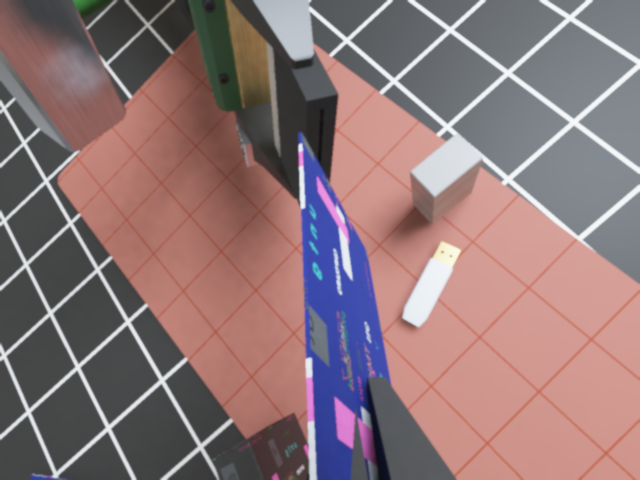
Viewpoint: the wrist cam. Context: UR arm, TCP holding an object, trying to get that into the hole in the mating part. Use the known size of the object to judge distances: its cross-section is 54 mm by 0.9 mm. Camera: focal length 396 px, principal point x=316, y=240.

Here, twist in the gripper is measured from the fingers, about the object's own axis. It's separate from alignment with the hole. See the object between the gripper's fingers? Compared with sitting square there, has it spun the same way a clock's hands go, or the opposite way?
It has spun the opposite way to a clock's hands, by 23.3°.
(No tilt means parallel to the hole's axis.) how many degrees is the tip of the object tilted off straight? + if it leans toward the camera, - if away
-18.2°
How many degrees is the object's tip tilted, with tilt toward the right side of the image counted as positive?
11.4°
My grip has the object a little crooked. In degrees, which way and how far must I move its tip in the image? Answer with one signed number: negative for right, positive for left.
11.4°
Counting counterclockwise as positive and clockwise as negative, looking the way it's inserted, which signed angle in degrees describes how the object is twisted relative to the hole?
23.3°
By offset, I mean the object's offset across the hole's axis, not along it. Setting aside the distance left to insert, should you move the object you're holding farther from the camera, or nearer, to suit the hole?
Farther
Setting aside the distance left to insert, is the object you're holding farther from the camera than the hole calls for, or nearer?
Nearer
